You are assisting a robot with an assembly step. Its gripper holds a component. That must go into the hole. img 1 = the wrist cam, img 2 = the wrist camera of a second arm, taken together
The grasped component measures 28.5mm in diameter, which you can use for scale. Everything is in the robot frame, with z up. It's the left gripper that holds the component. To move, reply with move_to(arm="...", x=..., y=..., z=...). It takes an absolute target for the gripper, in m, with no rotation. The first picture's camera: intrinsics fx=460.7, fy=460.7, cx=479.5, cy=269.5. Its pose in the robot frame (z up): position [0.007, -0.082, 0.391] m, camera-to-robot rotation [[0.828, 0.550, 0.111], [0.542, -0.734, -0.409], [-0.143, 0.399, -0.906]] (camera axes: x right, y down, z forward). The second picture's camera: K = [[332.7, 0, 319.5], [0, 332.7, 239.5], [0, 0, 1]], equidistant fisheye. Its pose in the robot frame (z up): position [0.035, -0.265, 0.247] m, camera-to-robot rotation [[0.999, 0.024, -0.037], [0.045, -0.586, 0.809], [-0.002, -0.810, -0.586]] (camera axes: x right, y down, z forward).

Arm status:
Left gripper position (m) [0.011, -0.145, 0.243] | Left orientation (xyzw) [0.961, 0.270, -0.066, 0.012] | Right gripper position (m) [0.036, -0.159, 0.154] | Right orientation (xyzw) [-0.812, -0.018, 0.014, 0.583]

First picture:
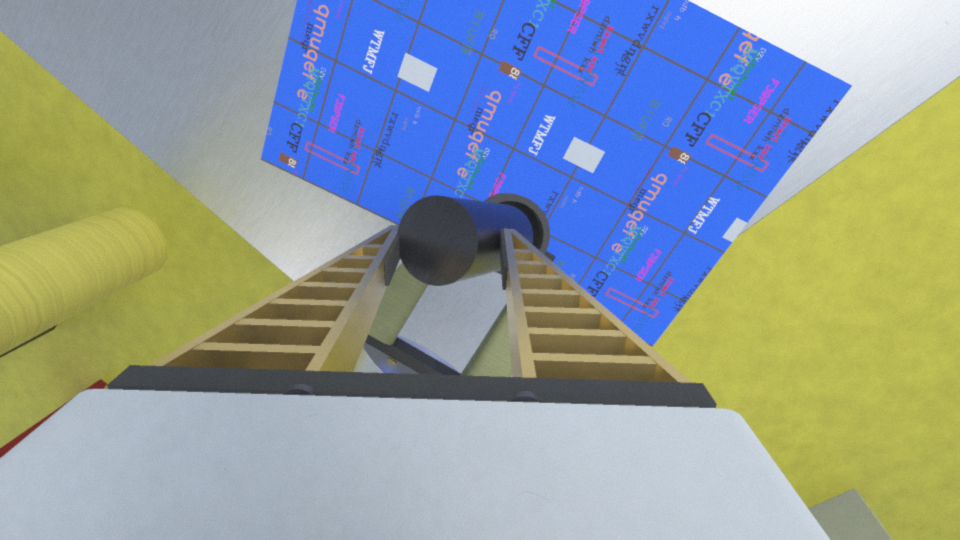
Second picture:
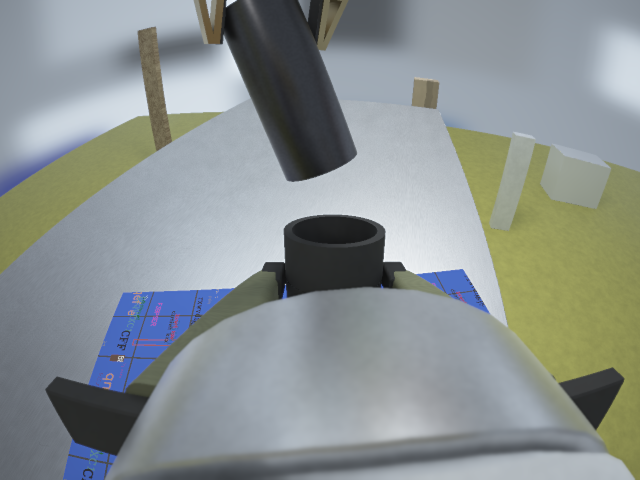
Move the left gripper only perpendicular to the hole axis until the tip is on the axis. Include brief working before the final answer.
Now at [0.011, -0.145, 0.243]
Move by [0.005, 0.001, 0.000]
x: 0.011 + 0.005 = 0.016
y: -0.145 + 0.001 = -0.144
z: 0.243 + 0.000 = 0.243
Answer: move_to(arm="left", x=0.016, y=-0.144, z=0.243)
